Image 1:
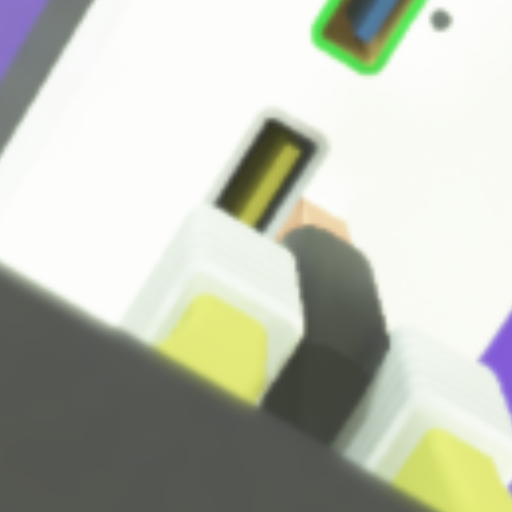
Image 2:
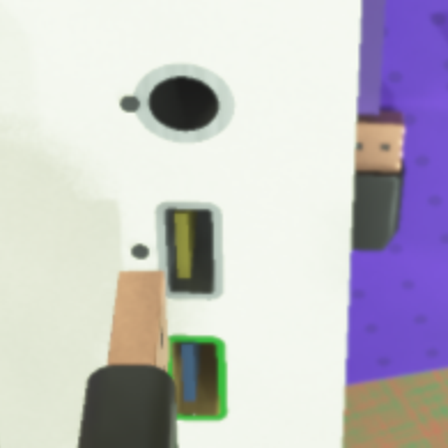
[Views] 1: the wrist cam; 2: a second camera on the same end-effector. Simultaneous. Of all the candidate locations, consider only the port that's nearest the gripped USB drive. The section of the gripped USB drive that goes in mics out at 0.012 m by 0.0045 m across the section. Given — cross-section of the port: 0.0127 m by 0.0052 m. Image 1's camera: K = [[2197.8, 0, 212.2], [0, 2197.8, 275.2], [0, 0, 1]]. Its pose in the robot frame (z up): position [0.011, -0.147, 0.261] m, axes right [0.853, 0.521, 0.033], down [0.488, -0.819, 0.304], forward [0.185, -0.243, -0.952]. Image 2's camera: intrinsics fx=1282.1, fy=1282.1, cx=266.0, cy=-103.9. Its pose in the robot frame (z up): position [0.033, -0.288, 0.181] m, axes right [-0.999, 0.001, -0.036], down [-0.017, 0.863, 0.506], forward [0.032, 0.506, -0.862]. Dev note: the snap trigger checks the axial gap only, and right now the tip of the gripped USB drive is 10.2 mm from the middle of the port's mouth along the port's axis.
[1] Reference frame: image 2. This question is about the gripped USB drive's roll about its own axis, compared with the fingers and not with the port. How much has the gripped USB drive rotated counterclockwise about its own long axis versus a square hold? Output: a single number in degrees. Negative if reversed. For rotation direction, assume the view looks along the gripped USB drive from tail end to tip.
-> 0
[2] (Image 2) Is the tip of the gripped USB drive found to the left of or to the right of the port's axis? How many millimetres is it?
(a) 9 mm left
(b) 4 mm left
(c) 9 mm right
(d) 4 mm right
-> b
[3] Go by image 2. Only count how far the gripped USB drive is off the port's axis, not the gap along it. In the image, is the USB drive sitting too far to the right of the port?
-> No
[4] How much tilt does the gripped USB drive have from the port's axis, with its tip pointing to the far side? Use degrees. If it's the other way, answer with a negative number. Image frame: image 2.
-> 0
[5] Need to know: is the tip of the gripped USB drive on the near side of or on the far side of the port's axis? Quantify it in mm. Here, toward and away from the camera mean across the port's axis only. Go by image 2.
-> Near side, 2 mm
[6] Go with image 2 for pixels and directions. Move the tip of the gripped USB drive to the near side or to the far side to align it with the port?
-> Far side
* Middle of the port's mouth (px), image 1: x=255, y=191
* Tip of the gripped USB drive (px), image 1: x=286, y=269
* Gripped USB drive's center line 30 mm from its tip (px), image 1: x=300, y=396
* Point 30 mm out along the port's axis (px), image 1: x=277, y=303
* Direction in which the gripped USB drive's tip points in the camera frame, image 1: [0.00, -0.29, 0.96]
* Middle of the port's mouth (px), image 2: x=190, y=251
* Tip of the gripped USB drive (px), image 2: x=144, y=311
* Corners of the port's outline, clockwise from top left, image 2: x=163, y=207, x=212, y=209, x=215, y=293, x=168, y=292
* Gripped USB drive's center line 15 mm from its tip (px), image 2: x=131, y=441
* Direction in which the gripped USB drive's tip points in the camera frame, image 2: [0.00, -0.50, 0.86]
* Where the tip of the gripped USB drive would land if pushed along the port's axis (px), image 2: x=155, y=236
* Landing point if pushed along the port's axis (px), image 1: x=278, y=233
